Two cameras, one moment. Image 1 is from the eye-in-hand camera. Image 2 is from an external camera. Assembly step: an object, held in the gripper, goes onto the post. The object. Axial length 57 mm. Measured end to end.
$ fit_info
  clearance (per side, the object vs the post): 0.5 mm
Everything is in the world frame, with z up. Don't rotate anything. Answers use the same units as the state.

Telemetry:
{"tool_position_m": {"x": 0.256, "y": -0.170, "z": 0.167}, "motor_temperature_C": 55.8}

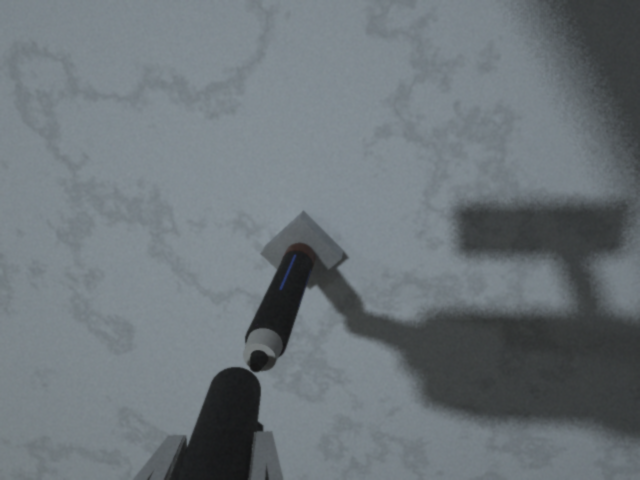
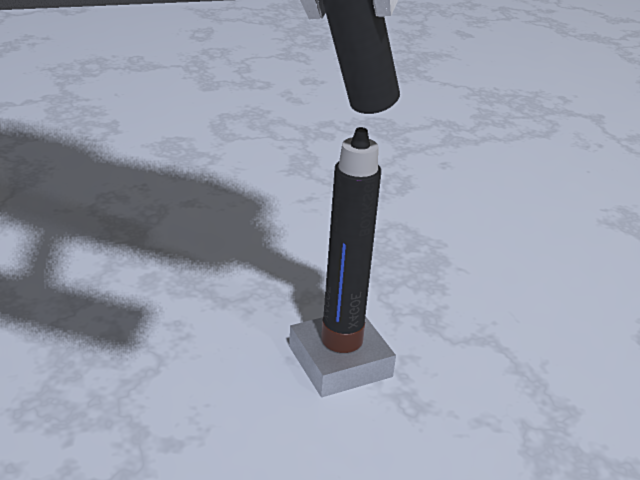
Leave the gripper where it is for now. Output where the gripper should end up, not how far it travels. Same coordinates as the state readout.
{"x": 0.256, "y": -0.170, "z": 0.167}

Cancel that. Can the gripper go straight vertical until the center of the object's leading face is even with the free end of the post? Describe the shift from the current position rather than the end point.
{"x": 0.000, "y": 0.000, "z": -0.011}
